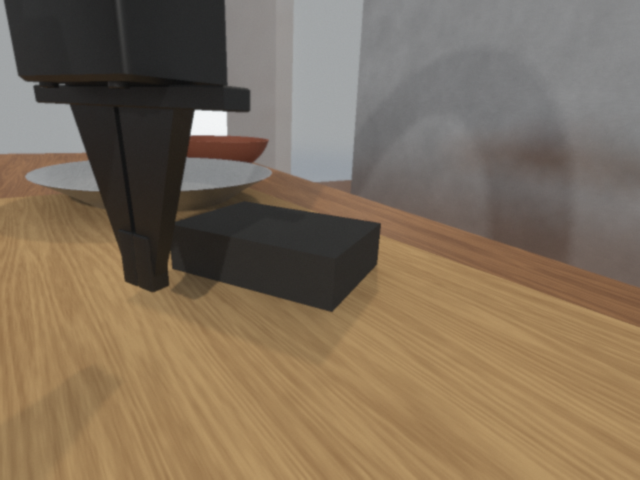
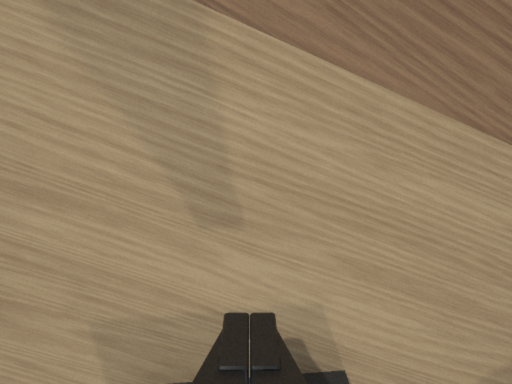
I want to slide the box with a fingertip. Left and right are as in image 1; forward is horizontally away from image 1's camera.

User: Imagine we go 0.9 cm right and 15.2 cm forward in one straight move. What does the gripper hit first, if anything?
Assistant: The box
